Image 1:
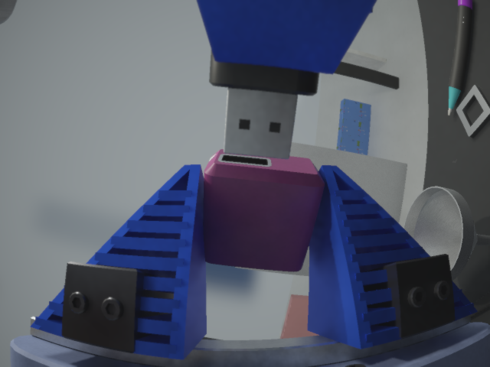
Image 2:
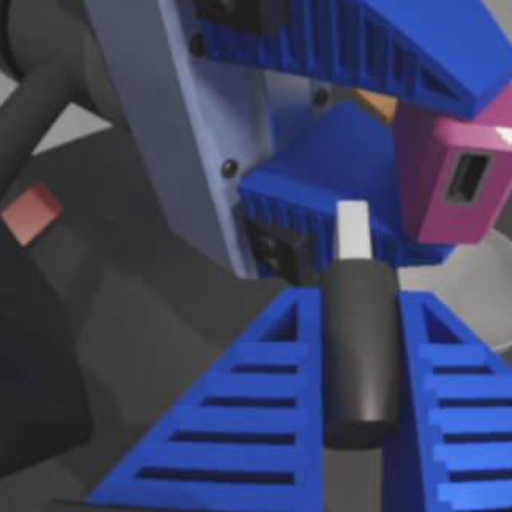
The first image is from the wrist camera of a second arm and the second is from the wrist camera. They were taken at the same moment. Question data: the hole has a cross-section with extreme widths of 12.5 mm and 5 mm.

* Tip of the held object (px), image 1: (256, 153)
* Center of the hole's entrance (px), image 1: (245, 160)
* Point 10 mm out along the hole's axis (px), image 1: (248, 124)
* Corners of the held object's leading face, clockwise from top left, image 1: (225, 146), (286, 152), (289, 160), (223, 153)
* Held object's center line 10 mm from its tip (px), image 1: (261, 100)
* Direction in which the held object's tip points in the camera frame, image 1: [-0.07, 0.90, 0.42]
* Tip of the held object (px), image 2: (349, 224)
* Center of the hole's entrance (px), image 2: (466, 179)
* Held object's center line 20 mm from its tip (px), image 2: (354, 339)
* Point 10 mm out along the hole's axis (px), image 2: (476, 226)
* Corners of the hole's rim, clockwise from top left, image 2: (461, 153), (490, 155), (470, 203), (444, 201)
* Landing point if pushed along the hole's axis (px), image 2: (347, 182)
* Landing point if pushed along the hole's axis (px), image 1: (251, 194)
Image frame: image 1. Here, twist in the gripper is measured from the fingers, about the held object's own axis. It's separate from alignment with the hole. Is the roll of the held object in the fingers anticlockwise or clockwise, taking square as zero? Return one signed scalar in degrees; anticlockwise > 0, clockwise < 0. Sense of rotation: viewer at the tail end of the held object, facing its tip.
0.8
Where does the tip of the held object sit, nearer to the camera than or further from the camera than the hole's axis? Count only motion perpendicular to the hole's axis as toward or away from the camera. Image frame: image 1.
Nearer
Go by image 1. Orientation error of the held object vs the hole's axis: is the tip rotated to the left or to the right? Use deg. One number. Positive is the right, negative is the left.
0.0
